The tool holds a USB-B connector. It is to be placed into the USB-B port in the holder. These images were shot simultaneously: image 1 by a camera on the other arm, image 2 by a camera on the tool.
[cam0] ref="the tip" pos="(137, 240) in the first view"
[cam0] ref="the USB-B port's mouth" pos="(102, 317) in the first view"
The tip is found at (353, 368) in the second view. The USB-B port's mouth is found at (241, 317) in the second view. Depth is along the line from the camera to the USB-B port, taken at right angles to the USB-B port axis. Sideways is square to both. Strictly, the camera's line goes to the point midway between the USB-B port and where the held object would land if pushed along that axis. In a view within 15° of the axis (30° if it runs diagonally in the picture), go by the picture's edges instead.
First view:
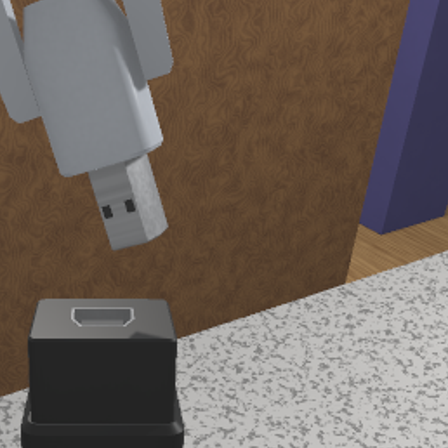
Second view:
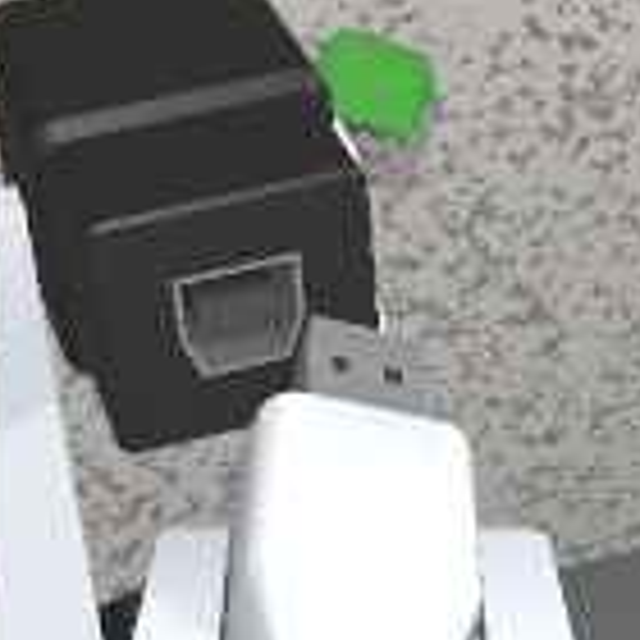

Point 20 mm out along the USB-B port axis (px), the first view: (102, 183)
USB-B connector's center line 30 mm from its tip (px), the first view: (73, 31)
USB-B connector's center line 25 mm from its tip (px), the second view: (353, 591)
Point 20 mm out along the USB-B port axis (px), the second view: (320, 469)
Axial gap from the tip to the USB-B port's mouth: 11.5 mm
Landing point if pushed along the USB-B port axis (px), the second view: (306, 286)
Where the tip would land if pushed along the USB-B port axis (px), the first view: (136, 314)

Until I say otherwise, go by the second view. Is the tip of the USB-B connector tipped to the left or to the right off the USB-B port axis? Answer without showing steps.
Right

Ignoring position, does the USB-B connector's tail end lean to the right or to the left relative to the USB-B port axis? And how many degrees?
Left, 15.8 degrees

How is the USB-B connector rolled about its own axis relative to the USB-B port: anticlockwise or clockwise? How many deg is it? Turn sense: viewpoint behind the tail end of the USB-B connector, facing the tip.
Clockwise, 18.8 degrees

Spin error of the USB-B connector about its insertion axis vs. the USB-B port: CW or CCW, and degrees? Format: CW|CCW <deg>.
CW 18.8

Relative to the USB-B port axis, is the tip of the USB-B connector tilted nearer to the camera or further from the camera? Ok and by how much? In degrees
Further, 8.4 degrees

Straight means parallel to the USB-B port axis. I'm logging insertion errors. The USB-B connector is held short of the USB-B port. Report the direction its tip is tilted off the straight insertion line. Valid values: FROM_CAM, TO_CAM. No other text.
FROM_CAM

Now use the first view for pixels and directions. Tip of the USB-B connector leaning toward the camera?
Yes

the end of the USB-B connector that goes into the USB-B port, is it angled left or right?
right

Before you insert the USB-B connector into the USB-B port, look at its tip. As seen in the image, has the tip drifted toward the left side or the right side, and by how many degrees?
The right side, 17.7 degrees
